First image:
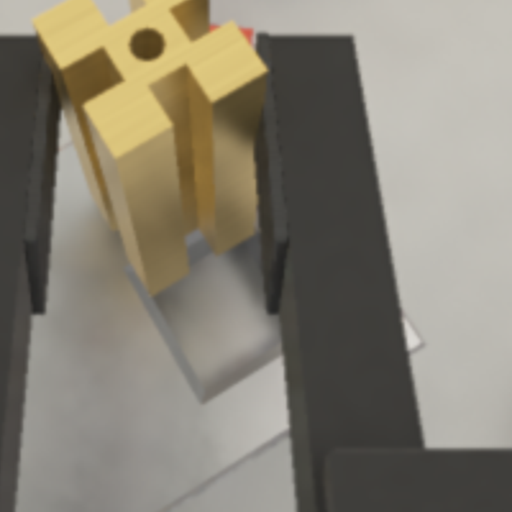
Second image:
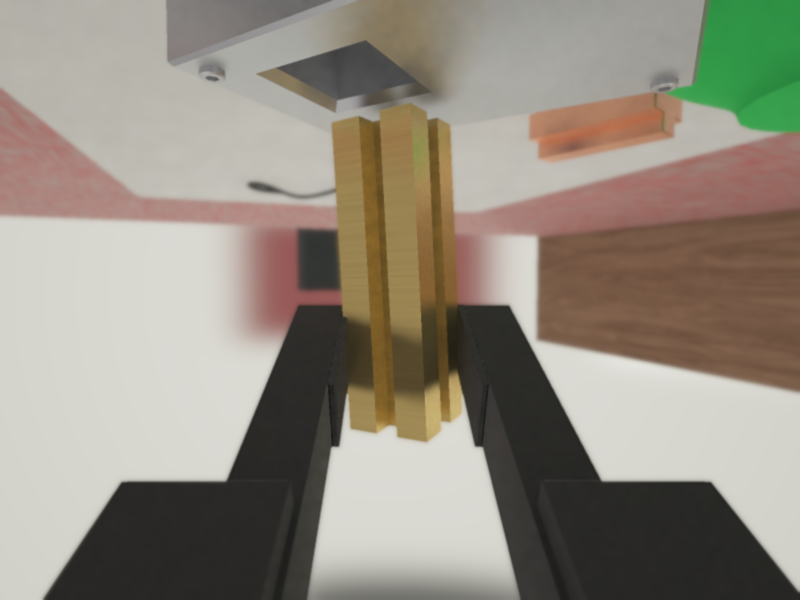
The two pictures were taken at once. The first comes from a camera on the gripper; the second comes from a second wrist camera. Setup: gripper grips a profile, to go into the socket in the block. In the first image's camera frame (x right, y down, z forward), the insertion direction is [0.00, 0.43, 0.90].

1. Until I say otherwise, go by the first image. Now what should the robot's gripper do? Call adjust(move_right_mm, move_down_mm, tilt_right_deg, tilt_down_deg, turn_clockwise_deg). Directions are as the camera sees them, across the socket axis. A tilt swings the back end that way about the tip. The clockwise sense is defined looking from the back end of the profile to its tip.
adjust(9.1, 12.7, 3, 2, 0)

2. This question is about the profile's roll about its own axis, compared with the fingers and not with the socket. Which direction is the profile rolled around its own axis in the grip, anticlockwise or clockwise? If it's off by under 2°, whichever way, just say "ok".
Anticlockwise
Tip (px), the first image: (171, 214)
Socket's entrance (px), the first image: (226, 295)
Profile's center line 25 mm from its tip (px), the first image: (165, 167)
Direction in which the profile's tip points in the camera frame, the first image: [0.05, 0.46, 0.89]
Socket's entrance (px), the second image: (347, 83)
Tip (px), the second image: (392, 123)
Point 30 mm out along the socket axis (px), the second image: (348, 232)
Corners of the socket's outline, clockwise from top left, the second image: (270, 75), (362, 48), (419, 90), (337, 109)
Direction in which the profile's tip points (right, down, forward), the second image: [-0.05, -1.00, -0.07]
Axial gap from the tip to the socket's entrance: 3.9 mm
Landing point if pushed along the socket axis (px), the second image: (392, 106)
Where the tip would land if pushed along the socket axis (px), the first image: (171, 220)

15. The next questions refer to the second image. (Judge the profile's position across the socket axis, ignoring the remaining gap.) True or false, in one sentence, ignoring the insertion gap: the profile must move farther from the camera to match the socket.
False, it must not move farther from the camera.

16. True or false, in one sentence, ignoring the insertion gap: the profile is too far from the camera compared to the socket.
True, it is too far from the camera.

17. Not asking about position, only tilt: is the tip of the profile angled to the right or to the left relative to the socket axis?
Left

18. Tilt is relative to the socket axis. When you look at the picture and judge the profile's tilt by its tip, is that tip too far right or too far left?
The tip is too far left.

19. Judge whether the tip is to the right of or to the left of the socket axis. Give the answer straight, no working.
Right

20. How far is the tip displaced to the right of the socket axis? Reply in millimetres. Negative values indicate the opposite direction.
9.6
